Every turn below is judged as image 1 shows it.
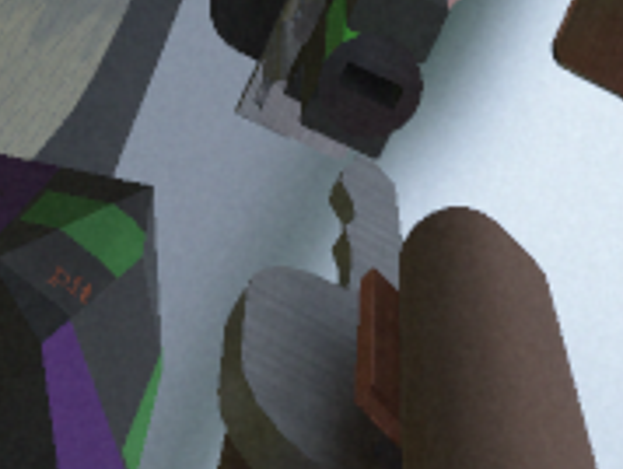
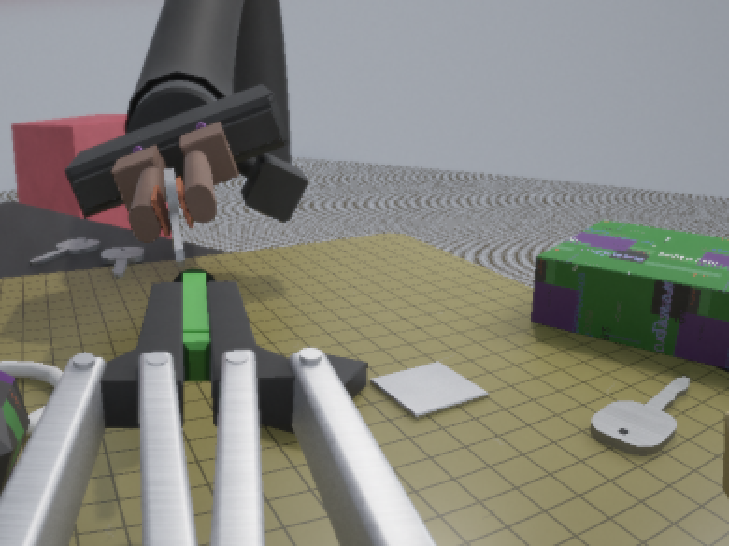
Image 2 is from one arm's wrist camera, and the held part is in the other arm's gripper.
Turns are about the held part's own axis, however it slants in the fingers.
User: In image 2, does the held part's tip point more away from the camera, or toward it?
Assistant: Toward
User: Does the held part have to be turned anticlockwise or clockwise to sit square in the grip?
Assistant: Clockwise
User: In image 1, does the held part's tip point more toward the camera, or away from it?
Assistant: Away
